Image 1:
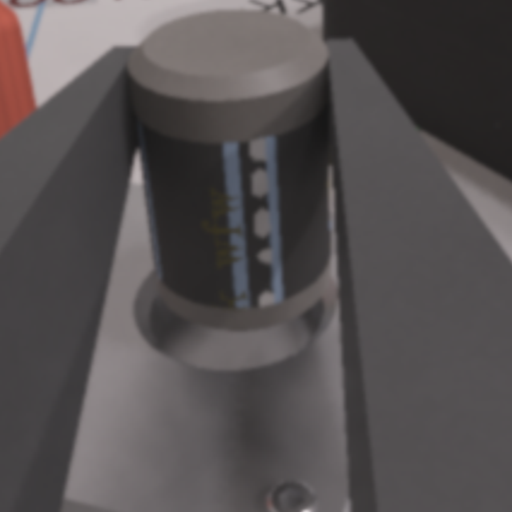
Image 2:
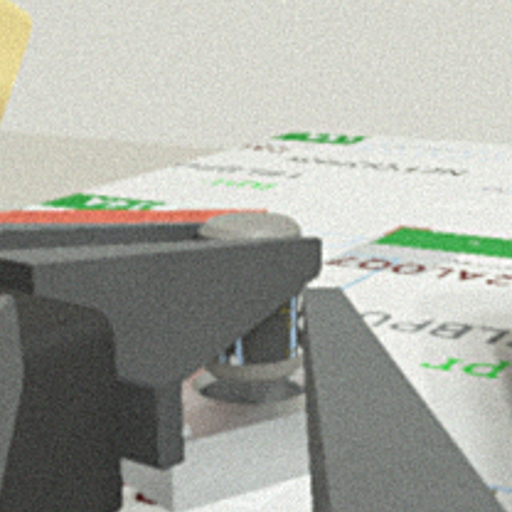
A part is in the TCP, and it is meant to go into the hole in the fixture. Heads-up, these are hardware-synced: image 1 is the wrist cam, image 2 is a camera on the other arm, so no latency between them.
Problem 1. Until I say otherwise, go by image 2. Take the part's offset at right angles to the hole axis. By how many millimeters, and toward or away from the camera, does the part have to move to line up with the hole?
2.4 mm away from the camera.
